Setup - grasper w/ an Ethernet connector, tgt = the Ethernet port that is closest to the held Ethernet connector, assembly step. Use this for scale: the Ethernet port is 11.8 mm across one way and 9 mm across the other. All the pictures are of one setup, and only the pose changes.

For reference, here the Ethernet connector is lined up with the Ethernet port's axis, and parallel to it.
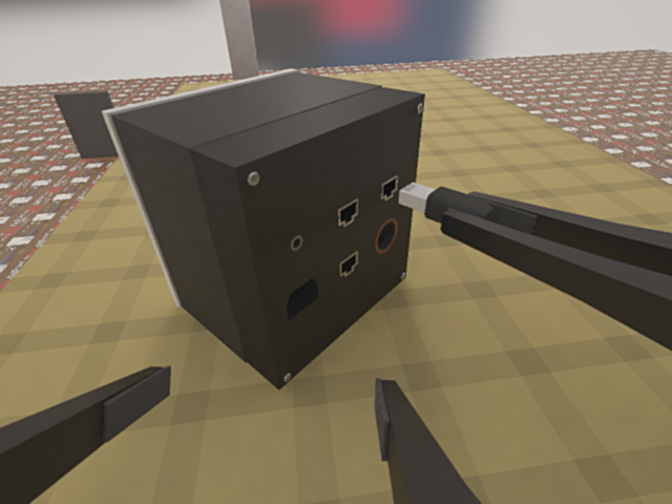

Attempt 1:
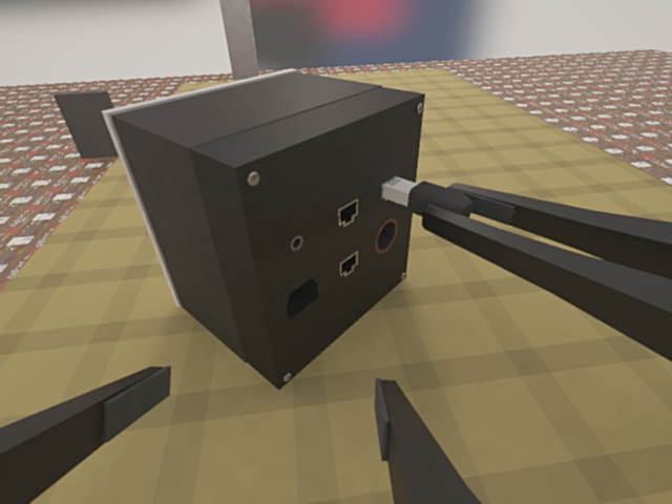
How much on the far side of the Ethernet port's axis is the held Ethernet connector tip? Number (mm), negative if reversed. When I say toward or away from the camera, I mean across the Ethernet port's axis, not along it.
0
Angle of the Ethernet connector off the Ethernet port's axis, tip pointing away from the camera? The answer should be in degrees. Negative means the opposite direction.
0
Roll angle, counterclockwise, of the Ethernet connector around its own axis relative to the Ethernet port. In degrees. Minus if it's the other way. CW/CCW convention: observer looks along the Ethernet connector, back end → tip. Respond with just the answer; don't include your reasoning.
0
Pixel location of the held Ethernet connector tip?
(389, 187)
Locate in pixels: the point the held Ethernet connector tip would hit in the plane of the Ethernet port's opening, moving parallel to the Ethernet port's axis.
(389, 187)
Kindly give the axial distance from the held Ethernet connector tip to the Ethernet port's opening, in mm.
0 mm
